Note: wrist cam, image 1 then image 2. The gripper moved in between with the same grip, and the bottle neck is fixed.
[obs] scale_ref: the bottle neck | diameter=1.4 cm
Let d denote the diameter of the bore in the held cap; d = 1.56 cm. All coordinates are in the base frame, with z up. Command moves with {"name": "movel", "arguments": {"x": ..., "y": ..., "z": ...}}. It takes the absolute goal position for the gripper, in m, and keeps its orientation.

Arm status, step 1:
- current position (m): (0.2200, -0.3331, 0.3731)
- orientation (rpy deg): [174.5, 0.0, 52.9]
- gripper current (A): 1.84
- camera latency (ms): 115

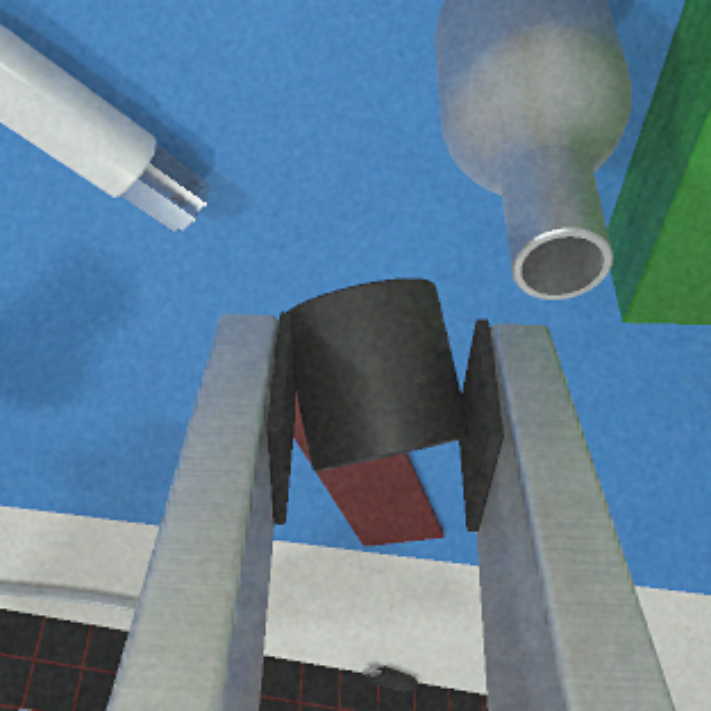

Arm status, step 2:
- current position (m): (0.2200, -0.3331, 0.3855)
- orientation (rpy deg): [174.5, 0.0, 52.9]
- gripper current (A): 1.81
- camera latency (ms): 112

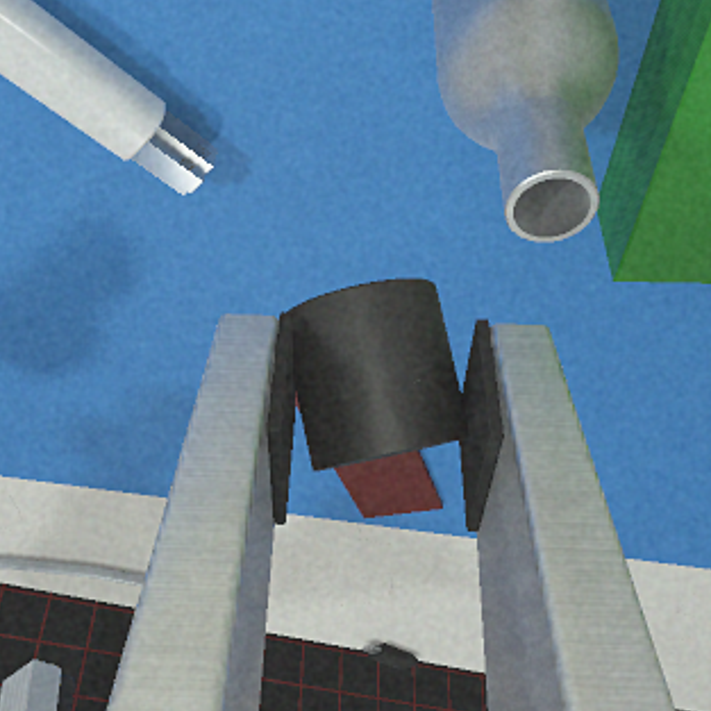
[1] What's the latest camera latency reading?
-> 112 ms
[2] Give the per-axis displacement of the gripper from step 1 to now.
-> (0.0000, 0.0000, 0.0124)
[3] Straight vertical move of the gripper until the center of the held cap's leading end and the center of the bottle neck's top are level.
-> {"name": "movel", "arguments": {"x": 0.2200, "y": -0.3331, "z": 0.3565}}
